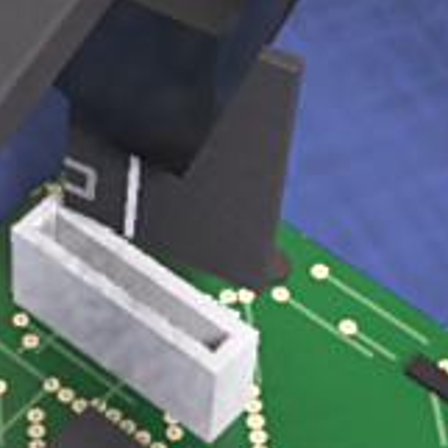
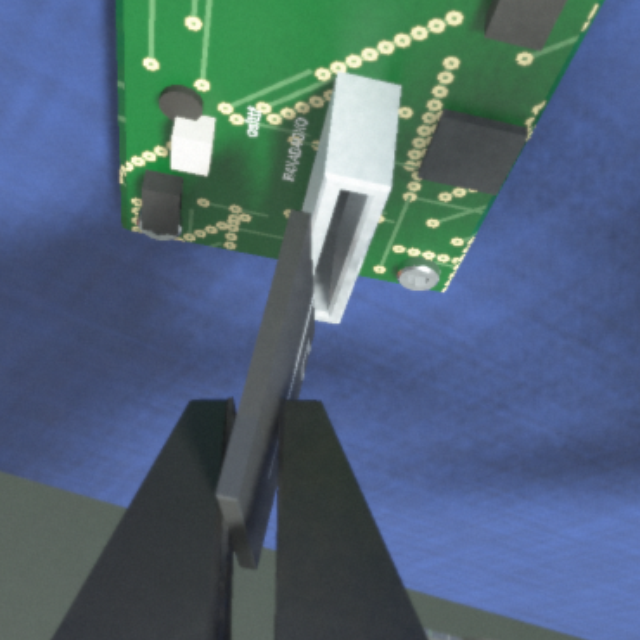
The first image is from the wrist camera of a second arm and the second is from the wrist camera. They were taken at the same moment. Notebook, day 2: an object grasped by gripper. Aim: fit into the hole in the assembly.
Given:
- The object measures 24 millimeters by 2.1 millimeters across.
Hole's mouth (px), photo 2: (332,260)
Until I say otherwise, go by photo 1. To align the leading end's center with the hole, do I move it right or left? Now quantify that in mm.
Left, 3 mm
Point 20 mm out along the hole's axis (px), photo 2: (314,414)
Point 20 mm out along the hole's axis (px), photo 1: (136,156)
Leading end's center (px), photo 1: (163,246)
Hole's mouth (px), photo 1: (132,276)
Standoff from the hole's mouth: 4 mm
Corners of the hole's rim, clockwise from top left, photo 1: (36,224), (55,208), (232,331), (213,349)
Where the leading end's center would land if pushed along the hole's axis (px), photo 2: (308,246)
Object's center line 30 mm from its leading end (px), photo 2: (242,519)
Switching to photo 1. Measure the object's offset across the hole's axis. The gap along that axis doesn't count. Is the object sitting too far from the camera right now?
Yes
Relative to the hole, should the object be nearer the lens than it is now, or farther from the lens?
Nearer
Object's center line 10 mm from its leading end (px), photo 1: (170,179)
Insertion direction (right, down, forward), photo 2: [0.09, -0.93, 0.35]
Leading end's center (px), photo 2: (304,274)
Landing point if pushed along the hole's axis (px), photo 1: (162,267)
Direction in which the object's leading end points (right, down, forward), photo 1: [-0.02, 0.75, 0.66]
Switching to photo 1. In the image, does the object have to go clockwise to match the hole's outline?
Yes.
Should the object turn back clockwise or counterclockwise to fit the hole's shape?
clockwise
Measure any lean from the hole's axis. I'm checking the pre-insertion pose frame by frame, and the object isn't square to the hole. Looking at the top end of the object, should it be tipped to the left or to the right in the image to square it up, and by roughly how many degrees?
To the left, about 2°
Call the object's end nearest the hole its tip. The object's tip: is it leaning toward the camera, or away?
toward
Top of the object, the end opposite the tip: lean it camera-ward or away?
Camera-ward
